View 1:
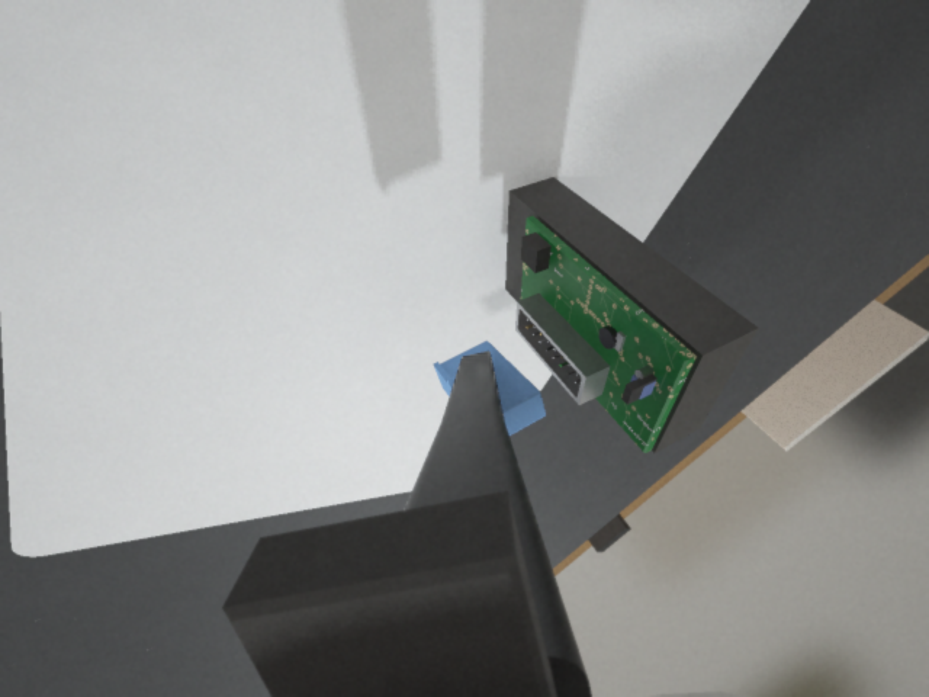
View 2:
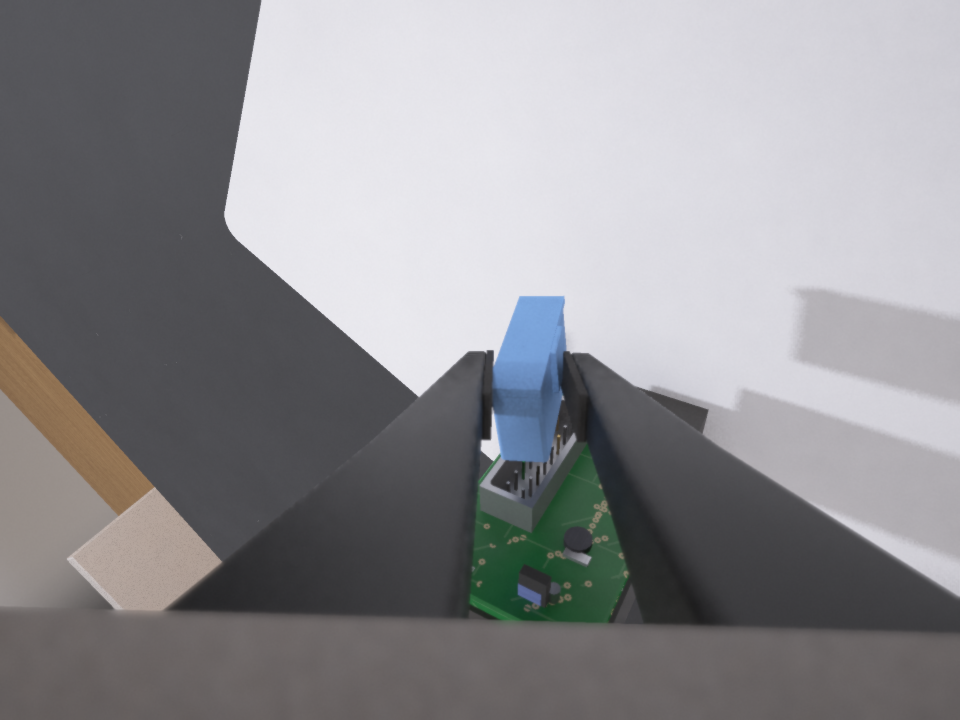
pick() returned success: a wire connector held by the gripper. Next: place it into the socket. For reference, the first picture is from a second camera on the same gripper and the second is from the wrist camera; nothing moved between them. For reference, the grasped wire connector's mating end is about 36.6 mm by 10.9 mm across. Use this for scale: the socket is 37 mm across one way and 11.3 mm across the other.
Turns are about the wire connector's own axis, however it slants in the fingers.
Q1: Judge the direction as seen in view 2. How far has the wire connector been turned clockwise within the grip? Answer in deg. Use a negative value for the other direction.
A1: 12
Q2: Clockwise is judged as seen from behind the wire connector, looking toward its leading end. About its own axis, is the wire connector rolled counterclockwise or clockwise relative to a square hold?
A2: clockwise
